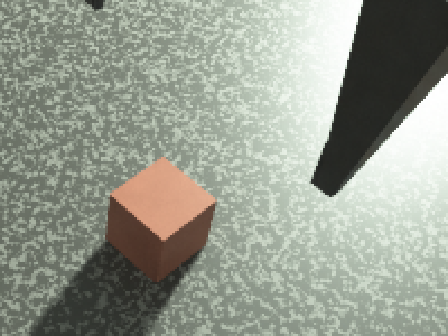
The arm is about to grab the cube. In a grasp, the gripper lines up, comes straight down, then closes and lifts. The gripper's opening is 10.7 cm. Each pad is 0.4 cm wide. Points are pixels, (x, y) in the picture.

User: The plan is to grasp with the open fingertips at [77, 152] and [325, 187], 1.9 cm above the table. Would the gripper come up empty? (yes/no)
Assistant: yes
